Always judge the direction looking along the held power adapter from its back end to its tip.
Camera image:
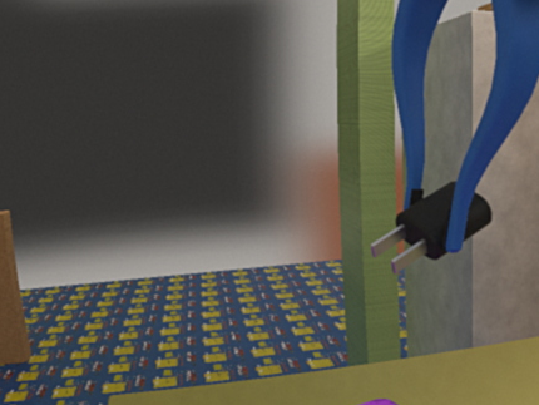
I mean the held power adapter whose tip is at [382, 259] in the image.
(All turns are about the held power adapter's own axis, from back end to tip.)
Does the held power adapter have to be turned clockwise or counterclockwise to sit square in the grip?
Clockwise
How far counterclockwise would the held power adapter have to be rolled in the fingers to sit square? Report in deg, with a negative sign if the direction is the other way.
-15.0
